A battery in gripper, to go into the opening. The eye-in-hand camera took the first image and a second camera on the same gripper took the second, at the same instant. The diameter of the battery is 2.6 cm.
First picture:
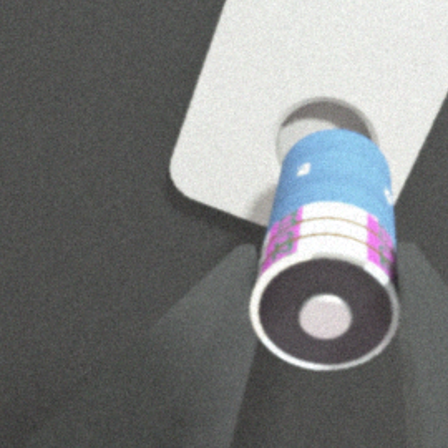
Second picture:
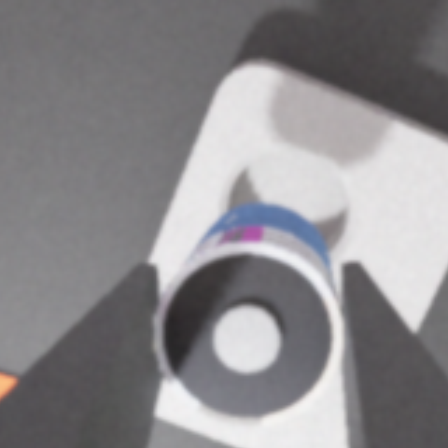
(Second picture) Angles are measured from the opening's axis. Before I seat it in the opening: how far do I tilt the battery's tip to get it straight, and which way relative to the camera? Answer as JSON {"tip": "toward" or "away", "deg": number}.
{"tip": "toward", "deg": 7.6}
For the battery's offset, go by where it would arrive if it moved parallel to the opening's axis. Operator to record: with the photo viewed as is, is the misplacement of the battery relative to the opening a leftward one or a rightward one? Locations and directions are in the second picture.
Leftward
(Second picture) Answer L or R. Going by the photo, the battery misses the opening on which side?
L
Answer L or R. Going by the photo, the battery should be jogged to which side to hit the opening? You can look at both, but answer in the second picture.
R
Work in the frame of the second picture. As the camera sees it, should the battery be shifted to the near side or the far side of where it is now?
the near side
